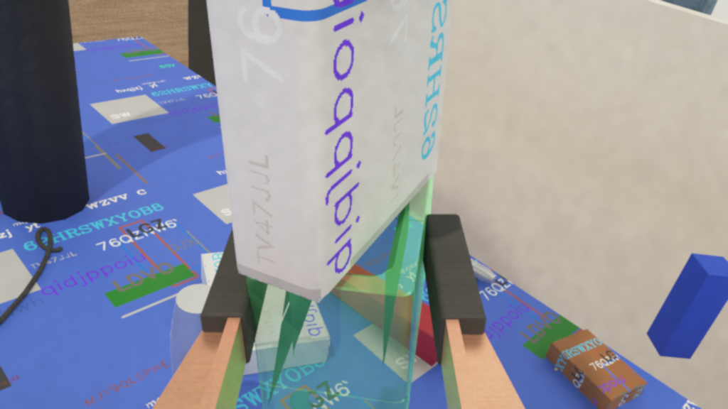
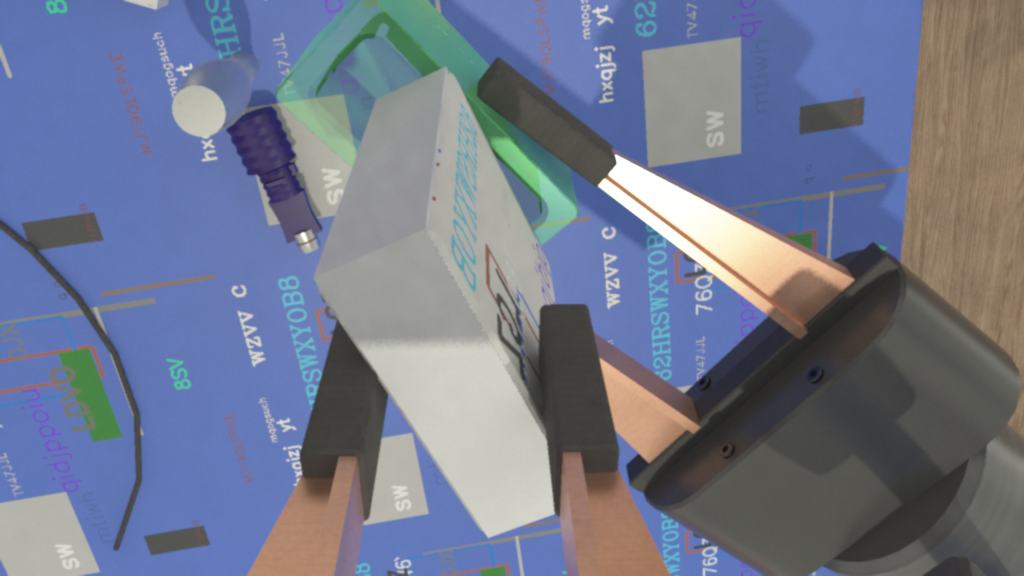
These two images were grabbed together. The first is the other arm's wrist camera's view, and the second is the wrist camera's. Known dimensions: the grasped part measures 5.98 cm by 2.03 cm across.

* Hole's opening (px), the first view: (358, 192)
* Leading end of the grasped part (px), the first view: (349, 215)
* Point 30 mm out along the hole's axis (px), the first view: (358, 74)
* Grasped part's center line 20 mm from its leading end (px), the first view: (350, 135)
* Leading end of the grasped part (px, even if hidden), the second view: (467, 191)
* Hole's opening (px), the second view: (433, 156)
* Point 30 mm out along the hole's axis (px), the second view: (424, 209)
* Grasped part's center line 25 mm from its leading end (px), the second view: (466, 235)
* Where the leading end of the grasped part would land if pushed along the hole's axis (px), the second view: (467, 189)
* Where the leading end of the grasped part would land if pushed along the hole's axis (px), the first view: (349, 218)
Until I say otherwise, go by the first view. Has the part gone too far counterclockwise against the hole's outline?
No
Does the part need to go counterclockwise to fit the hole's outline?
Yes
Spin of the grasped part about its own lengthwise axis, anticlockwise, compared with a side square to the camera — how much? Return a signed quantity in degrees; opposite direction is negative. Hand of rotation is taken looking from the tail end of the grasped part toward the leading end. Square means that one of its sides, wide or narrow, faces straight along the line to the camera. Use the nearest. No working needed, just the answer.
-28
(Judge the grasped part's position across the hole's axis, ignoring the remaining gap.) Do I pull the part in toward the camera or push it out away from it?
Push it out away from the camera, 12 mm.
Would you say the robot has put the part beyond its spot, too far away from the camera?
No
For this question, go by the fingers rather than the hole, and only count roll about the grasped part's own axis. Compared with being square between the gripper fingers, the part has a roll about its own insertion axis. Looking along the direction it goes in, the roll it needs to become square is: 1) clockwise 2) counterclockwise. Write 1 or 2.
1
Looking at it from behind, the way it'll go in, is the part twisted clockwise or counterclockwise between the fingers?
counterclockwise
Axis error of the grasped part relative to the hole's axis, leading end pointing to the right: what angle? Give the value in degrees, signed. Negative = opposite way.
-1
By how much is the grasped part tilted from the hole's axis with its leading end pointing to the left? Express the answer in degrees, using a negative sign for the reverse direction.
1
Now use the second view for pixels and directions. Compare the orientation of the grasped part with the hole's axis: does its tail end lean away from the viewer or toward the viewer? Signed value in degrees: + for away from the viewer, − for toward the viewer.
-1
